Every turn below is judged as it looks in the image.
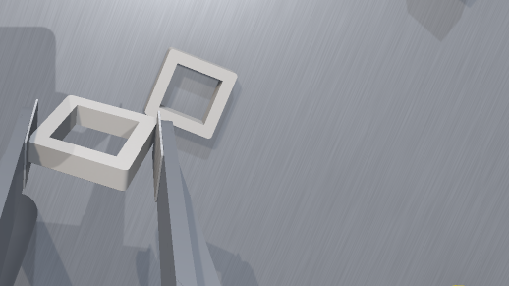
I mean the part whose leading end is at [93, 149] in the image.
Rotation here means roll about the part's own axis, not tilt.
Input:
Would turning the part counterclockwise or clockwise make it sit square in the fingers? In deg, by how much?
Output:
Counterclockwise, 18°
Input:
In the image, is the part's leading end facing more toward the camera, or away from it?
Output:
Away
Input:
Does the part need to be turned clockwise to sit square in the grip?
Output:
No
